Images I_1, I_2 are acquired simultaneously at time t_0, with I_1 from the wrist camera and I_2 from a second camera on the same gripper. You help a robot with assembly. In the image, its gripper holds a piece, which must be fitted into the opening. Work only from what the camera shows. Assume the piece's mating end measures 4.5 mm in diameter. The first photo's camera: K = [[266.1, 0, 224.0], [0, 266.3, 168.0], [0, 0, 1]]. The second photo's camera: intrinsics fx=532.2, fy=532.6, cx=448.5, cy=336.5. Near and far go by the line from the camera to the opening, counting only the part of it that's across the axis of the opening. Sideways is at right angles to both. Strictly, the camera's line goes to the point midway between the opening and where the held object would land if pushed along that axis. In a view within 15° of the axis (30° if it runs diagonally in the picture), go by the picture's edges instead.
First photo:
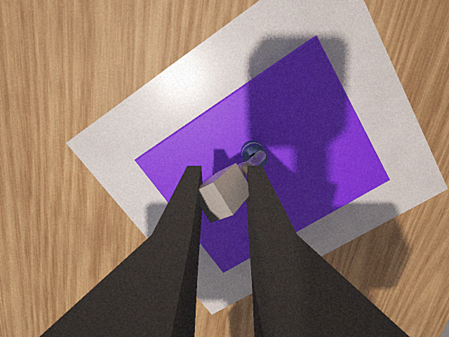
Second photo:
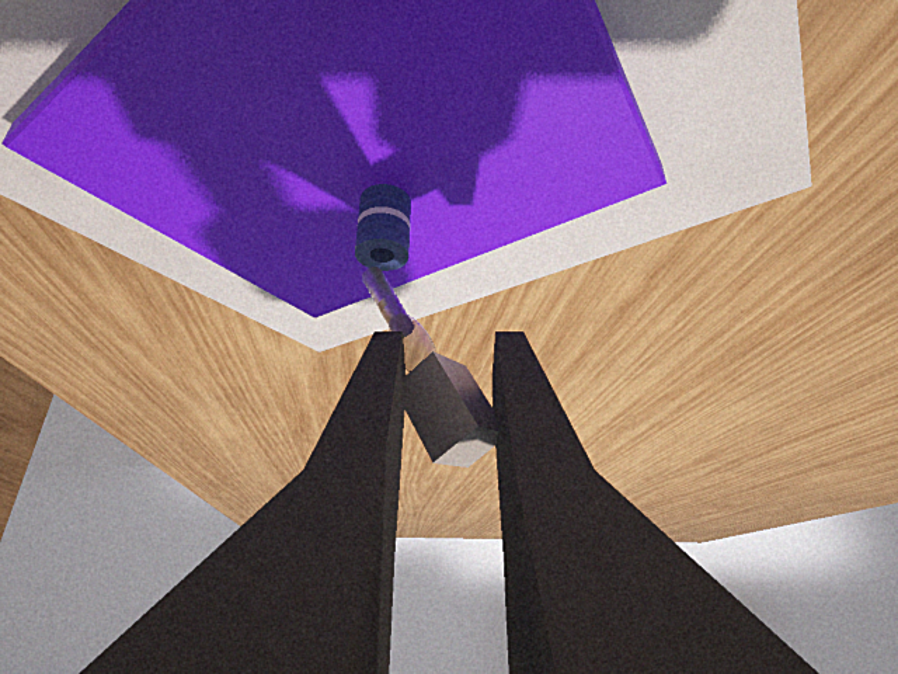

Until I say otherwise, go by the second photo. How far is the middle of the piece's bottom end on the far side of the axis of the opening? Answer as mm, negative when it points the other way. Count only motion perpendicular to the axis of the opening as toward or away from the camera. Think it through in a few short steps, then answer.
The second photo: tip at [371, 274], opening at [381, 255]
The first photo: tip at [261, 155], opening at [255, 158]
Let g be the gap along the axis, d the offset away from the second photo's camera, and s the offset to the right in the second photo
s ≈ -1.9 mm
In the second photo it looks 4.2 mm out along the axis: 0.81 g + 0.58 d + 0.01 s = 4.2
In the first photo it looks -0.2 mm out along the axis: 0.28 g - 0.8 d - 0.53 s = -0.2
Solving: g = 3.3 mm, d = 2.7 mm
Answer: +2.7

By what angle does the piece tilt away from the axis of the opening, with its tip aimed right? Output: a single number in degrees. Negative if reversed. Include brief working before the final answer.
Tip at [371, 274]
30 mm back along its center line: [435, 383]
If it were straight, that would be at [360, 409]
The difference has a component of 70.9 px right
At about 5.46 px/mm, that's 70.9 / 5.46 = 13.0 mm
Its back end leans asin(13.0 / 30) = 26° that way, so its tip points left
Answer: -26

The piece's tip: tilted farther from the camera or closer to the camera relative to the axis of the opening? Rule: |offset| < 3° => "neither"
Farther

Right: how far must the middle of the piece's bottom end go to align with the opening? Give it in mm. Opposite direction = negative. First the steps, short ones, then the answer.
Tip at [371, 274], opening at [381, 255]
Gap along the axis ≈ 3.3 mm
Pushed straight in, it lands at [372, 261]
Its miss has a component of 8.8 px left
Scale that way ≈ 4.77 px/mm
Offset = 8.8 / 4.77 = 1.8 mm
Answer: +1.8
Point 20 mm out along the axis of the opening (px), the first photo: [260, 171]
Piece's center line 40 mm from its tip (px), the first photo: [218, 197]
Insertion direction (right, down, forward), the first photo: [0.00, -0.29, 0.96]
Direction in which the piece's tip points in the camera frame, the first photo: [0.46, -0.38, 0.80]
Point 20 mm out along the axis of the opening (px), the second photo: [375, 340]
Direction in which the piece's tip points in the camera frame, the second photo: [-0.46, -0.72, 0.52]
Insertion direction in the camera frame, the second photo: [0.00, -0.89, 0.46]
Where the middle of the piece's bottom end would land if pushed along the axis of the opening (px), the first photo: [260, 153]
